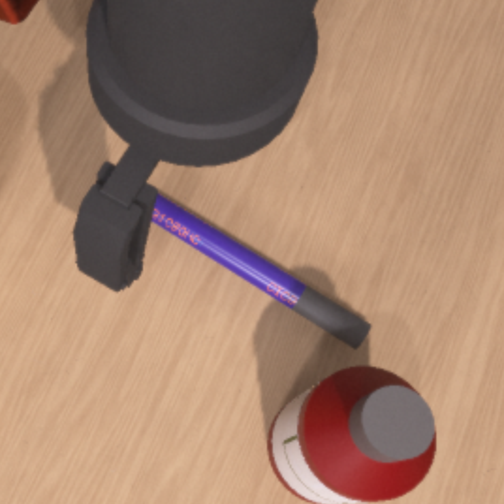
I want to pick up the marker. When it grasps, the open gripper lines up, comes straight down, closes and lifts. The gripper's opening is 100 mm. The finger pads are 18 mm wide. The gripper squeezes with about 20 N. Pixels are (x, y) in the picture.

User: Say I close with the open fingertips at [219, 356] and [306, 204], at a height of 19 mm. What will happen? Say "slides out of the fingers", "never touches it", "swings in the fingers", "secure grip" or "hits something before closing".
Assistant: never touches it
